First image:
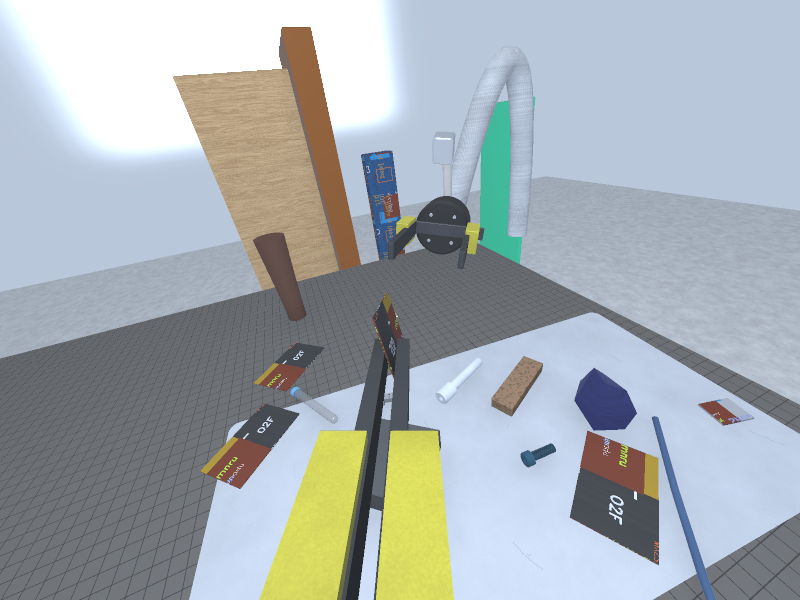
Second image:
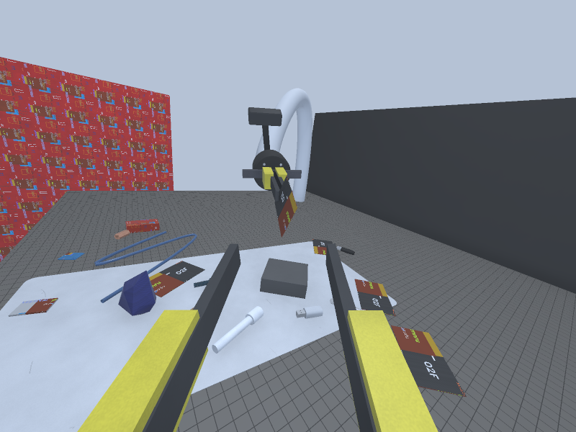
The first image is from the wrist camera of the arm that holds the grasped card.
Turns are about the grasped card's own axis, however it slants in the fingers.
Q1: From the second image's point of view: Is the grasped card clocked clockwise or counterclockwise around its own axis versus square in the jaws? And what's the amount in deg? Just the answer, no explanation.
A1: clockwise, 18 deg
